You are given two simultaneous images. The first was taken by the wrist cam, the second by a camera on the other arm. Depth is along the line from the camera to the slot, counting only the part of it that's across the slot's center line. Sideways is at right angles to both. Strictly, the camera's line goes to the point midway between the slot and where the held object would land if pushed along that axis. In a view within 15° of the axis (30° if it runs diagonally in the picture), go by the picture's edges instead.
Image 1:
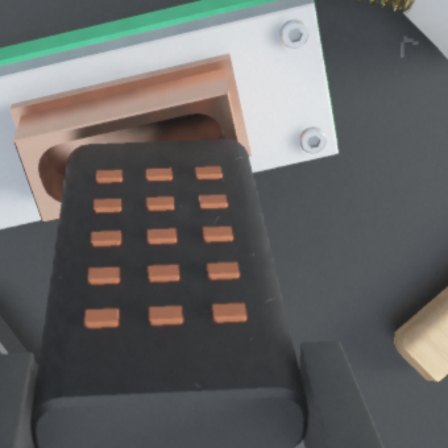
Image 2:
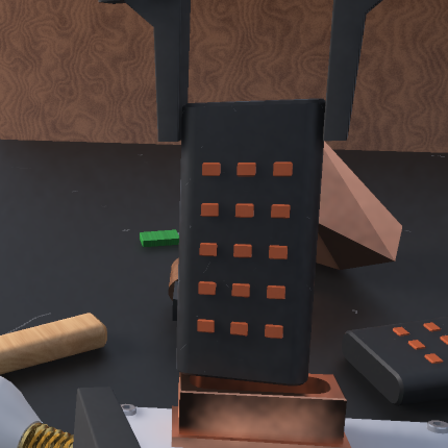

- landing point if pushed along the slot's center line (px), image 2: (239, 379)
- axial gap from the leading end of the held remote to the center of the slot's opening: 1.5 mm
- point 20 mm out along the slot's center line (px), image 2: (261, 321)
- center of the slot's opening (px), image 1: (132, 159)
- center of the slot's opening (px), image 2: (258, 382)
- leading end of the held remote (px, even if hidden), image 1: (158, 166)
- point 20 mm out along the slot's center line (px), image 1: (131, 201)
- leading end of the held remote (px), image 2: (240, 374)
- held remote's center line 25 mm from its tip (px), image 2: (243, 298)

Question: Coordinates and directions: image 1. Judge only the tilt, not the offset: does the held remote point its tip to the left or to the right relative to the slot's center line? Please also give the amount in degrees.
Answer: left, 0.5°

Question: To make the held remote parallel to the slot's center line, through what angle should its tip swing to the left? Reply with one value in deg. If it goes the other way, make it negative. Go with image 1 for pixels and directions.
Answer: -0.5

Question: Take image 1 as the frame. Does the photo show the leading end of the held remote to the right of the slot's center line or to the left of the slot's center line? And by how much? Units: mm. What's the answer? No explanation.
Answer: right, 5.6 mm

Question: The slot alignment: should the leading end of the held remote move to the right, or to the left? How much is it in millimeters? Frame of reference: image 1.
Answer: left, 5.6 mm

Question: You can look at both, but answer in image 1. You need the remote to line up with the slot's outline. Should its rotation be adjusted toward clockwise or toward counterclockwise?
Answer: It should be adjusted toward counterclockwise.
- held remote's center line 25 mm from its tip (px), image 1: (161, 223)
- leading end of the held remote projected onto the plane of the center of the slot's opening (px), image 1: (158, 163)

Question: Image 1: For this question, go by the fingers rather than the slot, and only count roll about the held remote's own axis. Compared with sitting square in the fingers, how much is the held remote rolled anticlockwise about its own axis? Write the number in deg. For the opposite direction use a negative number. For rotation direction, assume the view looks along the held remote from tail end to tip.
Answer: 0.0

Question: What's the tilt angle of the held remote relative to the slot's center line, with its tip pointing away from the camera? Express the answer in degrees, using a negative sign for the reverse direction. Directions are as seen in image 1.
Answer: -1.3
